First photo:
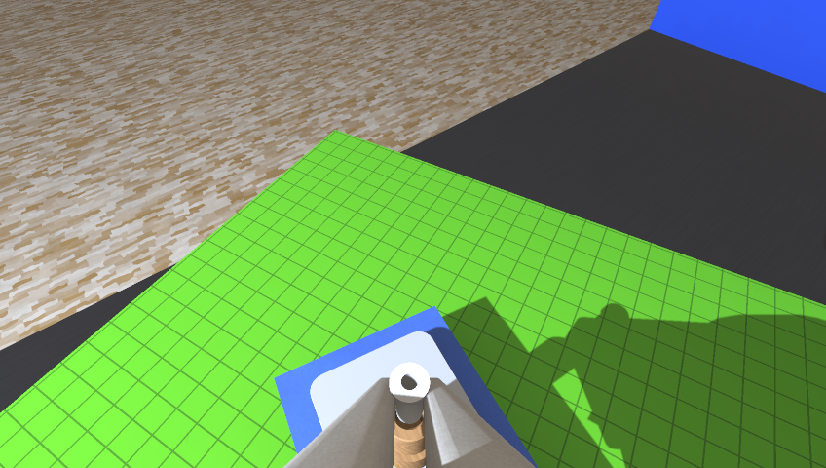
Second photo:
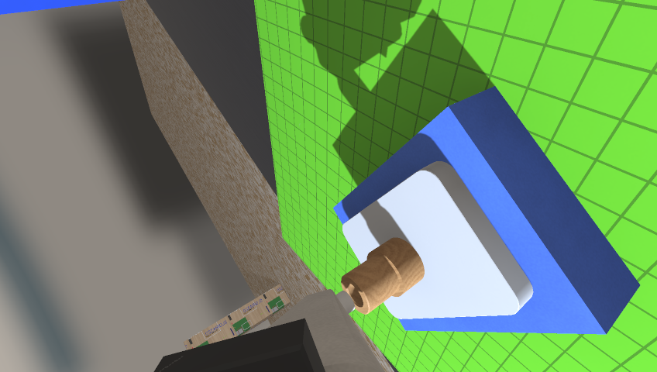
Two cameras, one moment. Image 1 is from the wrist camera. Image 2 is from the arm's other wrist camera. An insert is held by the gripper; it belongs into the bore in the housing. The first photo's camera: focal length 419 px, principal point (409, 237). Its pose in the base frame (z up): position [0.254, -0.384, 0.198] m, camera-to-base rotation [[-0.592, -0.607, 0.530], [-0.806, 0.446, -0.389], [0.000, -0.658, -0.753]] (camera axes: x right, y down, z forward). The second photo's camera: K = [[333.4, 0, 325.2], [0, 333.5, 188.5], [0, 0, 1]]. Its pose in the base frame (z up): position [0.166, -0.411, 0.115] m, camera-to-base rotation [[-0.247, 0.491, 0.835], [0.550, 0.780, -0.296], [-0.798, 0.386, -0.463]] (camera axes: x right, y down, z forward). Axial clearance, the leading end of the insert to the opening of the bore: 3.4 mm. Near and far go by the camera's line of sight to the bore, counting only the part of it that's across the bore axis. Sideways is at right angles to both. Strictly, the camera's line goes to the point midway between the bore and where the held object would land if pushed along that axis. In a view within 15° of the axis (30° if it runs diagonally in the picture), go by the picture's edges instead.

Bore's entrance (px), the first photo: (409, 412)
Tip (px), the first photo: (409, 410)
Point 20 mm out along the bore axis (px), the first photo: (409, 387)
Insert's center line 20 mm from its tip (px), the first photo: (409, 384)
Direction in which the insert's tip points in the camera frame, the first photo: [0.00, 0.66, 0.75]
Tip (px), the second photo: (347, 300)
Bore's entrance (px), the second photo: (354, 295)
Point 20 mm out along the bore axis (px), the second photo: (311, 325)
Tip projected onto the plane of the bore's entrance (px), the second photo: (354, 295)
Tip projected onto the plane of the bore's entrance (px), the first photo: (409, 413)
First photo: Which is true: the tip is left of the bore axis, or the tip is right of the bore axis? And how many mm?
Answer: 0.0 mm
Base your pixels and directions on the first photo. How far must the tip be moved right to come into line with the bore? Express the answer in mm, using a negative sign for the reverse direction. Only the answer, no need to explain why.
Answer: 0.0
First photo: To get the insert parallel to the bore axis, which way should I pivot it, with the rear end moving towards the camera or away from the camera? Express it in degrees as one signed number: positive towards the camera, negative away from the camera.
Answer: 0
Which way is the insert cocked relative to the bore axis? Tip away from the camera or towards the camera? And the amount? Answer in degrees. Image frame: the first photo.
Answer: 0°
